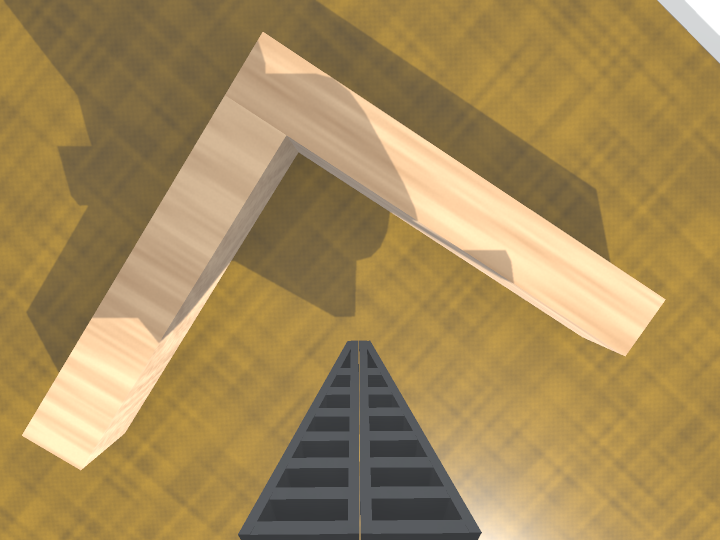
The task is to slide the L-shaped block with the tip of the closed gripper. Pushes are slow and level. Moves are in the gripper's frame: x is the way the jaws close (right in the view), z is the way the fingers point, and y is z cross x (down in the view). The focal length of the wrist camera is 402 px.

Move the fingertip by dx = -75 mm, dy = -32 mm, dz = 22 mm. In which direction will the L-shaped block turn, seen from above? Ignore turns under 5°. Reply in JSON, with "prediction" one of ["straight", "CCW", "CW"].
{"prediction": "CW"}
